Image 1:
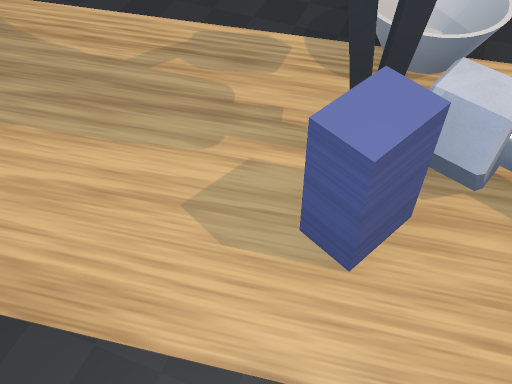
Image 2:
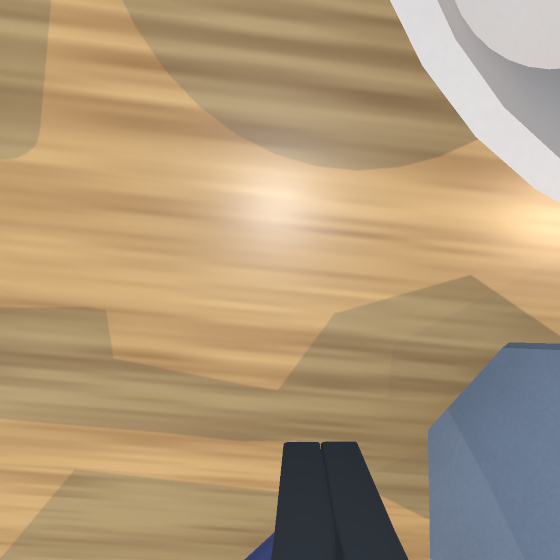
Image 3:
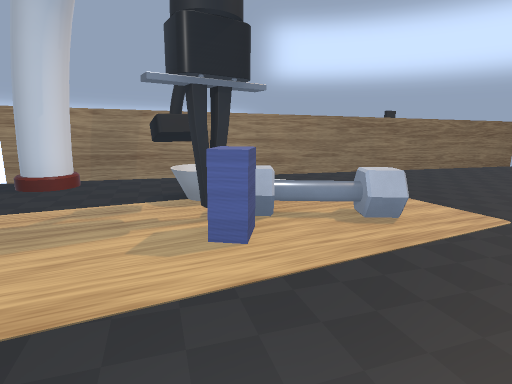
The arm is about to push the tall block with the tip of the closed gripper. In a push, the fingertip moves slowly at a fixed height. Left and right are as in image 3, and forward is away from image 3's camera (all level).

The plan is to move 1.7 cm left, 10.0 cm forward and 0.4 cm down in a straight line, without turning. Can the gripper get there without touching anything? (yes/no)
no
